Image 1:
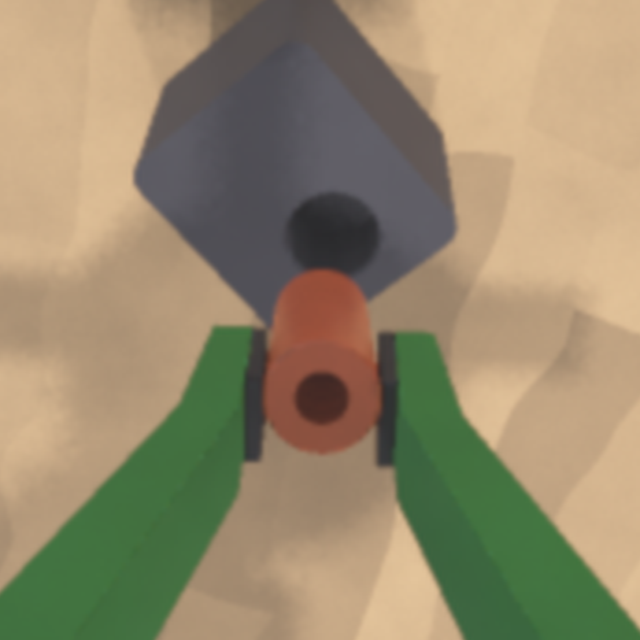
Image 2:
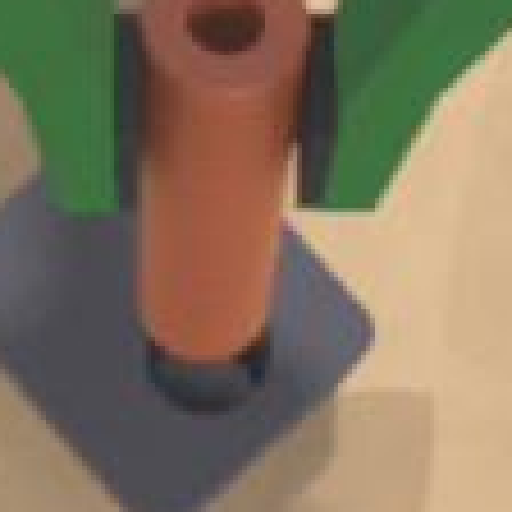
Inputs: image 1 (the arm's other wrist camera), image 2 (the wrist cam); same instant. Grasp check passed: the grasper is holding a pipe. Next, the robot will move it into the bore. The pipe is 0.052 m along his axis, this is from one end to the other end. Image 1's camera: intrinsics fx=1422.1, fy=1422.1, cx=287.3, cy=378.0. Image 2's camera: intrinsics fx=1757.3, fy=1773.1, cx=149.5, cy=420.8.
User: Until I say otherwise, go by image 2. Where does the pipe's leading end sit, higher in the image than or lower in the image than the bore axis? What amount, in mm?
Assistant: higher, 0.7 mm
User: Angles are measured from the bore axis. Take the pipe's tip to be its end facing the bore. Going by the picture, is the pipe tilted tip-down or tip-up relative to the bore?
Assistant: tip-down
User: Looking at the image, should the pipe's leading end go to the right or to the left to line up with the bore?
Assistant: right
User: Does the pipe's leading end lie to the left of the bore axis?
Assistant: yes
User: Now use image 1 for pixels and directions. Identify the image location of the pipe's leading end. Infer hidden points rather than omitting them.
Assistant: (321, 315)
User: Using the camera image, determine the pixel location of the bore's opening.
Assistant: (332, 237)
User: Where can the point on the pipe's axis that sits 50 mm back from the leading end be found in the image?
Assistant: (321, 394)
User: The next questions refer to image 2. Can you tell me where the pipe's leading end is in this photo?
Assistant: (202, 300)
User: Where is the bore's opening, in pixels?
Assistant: (206, 349)
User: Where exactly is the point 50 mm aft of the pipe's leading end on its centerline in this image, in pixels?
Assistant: (224, 36)
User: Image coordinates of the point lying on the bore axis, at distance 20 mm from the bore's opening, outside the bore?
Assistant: (212, 323)
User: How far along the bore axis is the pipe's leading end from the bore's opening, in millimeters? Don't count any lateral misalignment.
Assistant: 31.2 mm
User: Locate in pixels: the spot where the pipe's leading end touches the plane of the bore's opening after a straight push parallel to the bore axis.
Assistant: (195, 343)
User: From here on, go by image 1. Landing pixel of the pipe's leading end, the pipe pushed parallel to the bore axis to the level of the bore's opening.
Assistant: (324, 233)
